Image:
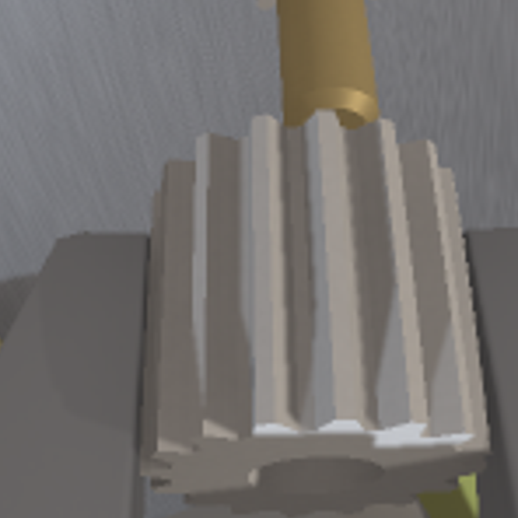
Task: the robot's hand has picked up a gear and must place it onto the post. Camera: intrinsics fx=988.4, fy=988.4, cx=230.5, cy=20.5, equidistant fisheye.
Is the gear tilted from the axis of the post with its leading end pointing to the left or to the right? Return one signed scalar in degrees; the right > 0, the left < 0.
+1

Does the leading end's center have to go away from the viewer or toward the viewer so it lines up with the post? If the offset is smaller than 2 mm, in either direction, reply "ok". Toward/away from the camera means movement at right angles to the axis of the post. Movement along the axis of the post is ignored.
away

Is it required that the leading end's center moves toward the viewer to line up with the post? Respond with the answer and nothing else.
no

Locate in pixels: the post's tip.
(332, 128)

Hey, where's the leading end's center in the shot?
(304, 200)

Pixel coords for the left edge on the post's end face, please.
(298, 131)

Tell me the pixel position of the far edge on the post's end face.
(333, 148)

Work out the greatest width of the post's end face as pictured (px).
69 px

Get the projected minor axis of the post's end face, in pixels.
40 px

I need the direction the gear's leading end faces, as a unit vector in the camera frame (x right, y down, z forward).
[0.00, -0.74, 0.68]

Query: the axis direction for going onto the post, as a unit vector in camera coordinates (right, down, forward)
[-0.01, -0.74, 0.68]

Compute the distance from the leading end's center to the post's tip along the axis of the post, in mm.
10.5 mm

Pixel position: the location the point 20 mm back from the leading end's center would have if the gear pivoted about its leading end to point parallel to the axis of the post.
(316, 428)

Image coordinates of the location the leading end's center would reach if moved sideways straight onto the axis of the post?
(340, 225)

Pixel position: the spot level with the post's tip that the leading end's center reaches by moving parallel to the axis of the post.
(297, 102)
